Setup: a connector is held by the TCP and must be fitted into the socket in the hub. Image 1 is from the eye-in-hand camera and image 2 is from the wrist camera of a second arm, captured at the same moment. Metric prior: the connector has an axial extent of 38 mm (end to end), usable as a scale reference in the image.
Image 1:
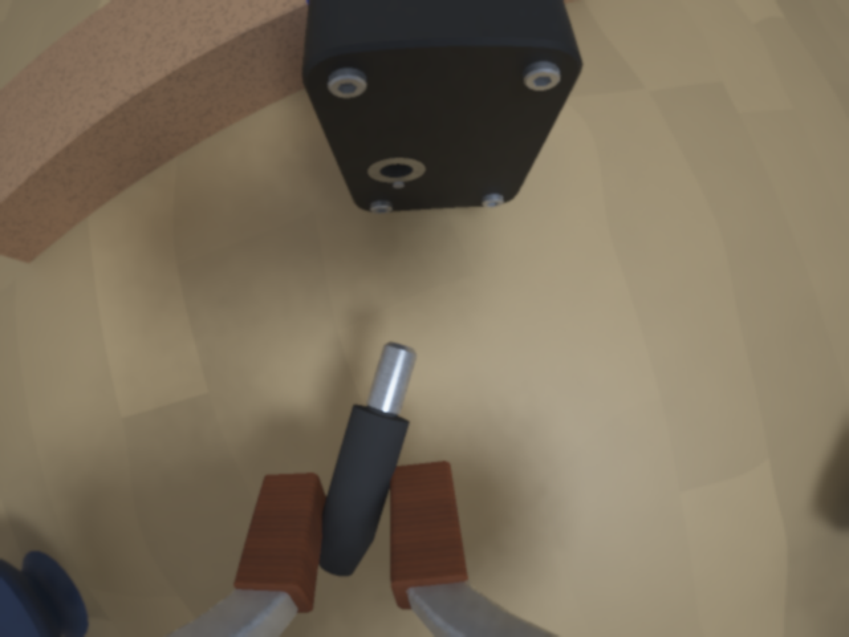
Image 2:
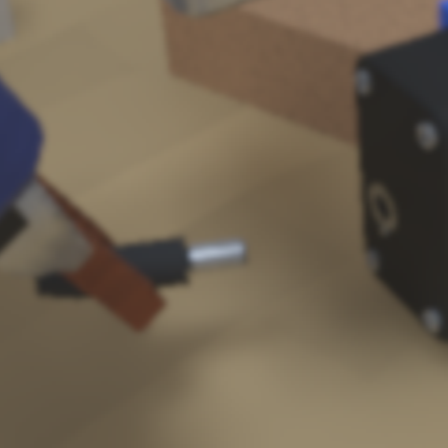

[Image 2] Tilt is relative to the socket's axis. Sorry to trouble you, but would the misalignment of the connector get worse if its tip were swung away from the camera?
No
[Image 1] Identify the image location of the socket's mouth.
(396, 170)
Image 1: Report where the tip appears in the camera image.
(402, 345)
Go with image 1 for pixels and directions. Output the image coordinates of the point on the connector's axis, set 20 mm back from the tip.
(365, 467)
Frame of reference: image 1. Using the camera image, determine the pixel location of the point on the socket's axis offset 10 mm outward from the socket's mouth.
(399, 225)
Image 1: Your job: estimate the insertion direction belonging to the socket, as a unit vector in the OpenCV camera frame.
[-0.07, -0.99, 0.11]
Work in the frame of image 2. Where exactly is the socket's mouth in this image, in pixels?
(382, 207)
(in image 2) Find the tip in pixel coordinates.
(246, 252)
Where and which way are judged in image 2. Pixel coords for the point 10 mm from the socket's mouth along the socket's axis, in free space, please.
(338, 224)
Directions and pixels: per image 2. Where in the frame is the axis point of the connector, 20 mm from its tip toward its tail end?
(138, 266)
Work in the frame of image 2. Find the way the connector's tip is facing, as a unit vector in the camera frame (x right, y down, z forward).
[0.98, -0.11, 0.19]
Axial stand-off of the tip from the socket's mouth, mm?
29 mm
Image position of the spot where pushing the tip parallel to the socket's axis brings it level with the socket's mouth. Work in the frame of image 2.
(380, 201)
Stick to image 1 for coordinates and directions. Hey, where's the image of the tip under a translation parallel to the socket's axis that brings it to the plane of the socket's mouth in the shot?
(392, 168)
